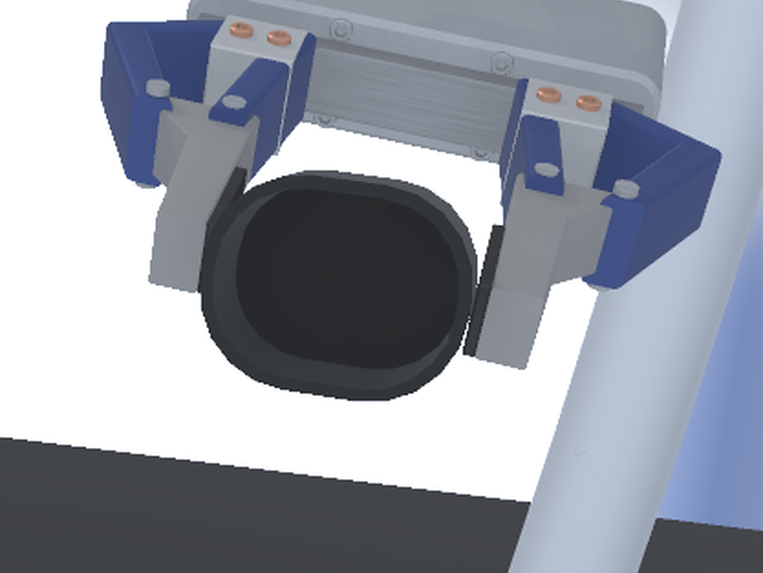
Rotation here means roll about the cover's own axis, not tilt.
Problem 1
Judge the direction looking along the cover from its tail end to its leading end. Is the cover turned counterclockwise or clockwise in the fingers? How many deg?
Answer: 4° clockwise
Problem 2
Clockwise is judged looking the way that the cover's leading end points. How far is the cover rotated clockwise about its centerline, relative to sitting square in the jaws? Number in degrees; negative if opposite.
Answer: 4
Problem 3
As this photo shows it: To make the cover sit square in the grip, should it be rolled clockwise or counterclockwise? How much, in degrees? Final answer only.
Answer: 4° clockwise
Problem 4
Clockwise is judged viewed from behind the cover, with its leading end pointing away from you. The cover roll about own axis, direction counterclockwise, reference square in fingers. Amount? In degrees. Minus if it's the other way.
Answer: -4
